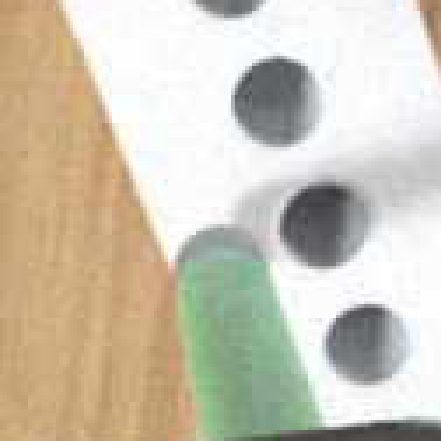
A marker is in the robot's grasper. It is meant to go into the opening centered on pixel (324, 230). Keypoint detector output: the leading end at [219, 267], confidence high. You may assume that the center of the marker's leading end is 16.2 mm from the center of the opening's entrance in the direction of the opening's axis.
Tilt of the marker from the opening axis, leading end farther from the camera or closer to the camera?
farther
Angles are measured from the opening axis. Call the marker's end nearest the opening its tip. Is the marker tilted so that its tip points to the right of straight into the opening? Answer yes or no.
no
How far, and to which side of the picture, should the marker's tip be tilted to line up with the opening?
2° to the right
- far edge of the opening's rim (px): [334, 272]
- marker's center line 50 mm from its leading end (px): [248, 378]
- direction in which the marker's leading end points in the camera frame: [-0.13, -0.28, 0.95]
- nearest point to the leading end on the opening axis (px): [335, 262]
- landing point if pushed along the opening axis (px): [214, 235]
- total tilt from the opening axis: 3°
